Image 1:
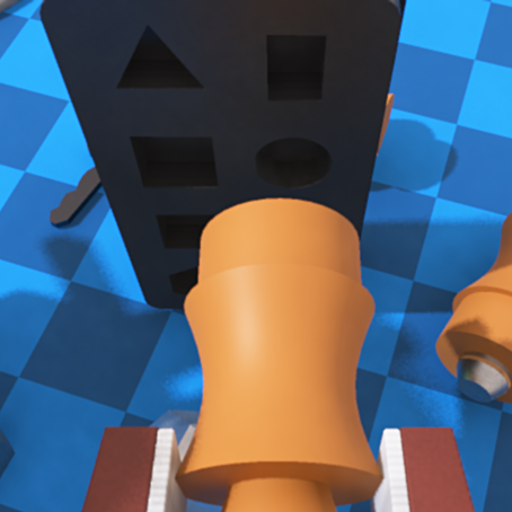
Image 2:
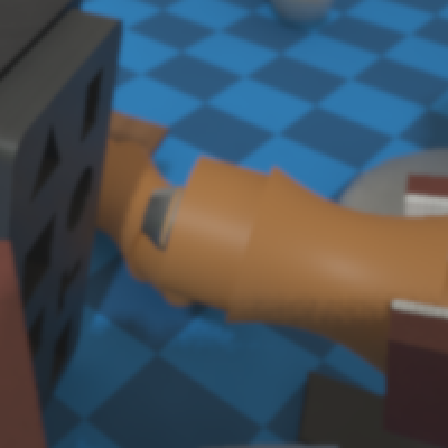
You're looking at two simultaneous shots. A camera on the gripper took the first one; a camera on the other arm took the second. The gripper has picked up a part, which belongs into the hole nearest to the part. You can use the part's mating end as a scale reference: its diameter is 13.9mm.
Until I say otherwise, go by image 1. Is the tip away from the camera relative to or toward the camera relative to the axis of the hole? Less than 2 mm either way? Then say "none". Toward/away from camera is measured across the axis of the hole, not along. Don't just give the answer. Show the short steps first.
Image 1: tip at (280, 213), hole at (292, 164)
Image 2: tip at (148, 210), hole at (80, 199)
Let g be the gap along the axis, d the offset away from image 1's camera, and s the offset to the right in image 1
s ≈ -2.5 mm
In image 1 it looks 8.9 mm out along the axis: 0.77 g + 0.64 d + 0.01 s = 8.9
In image 2 it looks -2.1 mm across the axis (down is positive): 0.77 d - 0.64 s = -2.1
Solving: g = 15.6 mm, d = -4.8 mm
Answer: toward

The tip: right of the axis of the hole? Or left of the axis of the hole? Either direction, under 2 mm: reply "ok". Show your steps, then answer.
Tip at (280, 213), hole at (292, 164)
Gap along the axis ≈ 15.5 mm
Pushed straight in, it lands at (280, 148)
Its miss has a component of 12.4 px left
Scale that way ≈ 5.04 px/mm
Offset = 12.4 / 5.04 = 2.5 mm
Answer: left

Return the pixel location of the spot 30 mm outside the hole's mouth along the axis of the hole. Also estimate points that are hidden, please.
(293, 295)

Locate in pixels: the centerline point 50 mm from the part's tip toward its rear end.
(279, 485)

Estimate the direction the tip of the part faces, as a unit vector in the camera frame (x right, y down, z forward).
[0.00, -0.89, 0.45]

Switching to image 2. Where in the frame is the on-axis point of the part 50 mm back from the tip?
(418, 298)

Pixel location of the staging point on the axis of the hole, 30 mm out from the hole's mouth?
(218, 244)

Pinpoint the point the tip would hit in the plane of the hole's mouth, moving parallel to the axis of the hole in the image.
(78, 188)

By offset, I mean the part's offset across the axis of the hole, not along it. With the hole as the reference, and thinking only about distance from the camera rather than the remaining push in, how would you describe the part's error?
Closer to the camera than the target
